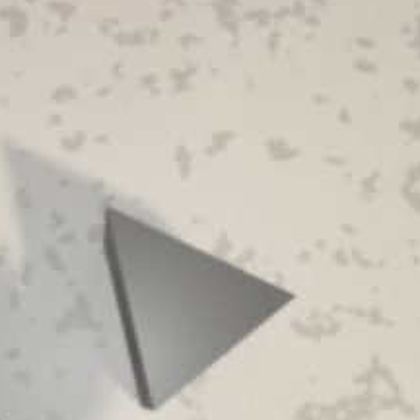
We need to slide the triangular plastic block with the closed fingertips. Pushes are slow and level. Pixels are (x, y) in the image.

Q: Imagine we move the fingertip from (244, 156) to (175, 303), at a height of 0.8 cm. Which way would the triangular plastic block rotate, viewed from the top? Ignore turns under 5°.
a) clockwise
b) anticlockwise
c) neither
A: c

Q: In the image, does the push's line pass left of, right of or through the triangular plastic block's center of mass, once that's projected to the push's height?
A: Through it

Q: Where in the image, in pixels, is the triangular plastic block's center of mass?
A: (174, 312)
